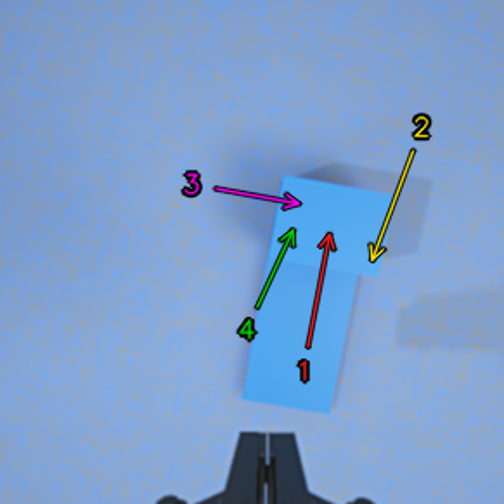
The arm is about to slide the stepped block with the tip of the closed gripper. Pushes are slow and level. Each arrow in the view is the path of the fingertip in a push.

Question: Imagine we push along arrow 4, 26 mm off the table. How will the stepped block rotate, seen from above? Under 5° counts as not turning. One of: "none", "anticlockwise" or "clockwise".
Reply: clockwise
